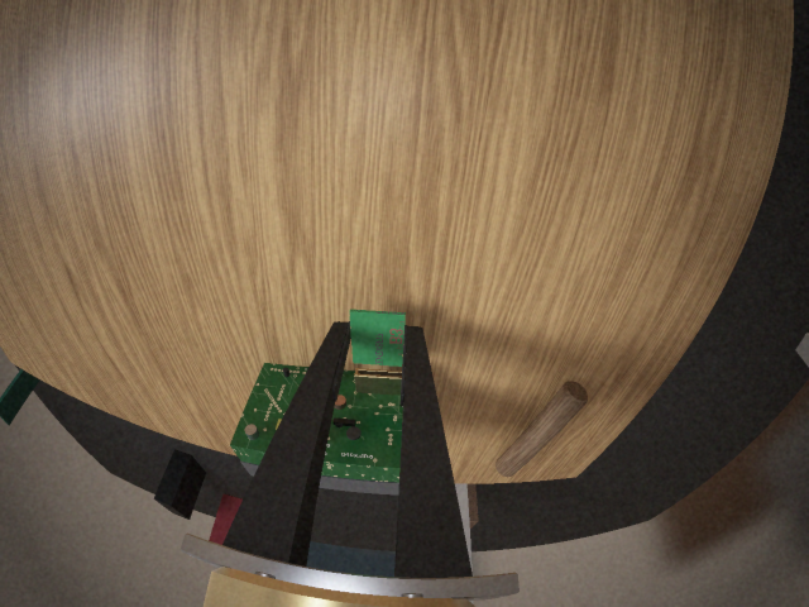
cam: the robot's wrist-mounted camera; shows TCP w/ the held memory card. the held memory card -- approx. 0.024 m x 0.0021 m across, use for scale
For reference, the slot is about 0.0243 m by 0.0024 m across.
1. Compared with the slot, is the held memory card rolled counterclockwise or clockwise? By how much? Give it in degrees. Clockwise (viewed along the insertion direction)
0 deg

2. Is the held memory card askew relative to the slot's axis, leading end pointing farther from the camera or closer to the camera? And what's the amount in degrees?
0 deg

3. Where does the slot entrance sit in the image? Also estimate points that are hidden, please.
(382, 373)

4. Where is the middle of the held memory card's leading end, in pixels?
(377, 363)

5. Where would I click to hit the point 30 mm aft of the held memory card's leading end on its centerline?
(377, 315)

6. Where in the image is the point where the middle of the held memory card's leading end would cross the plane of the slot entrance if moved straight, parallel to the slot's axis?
(378, 373)
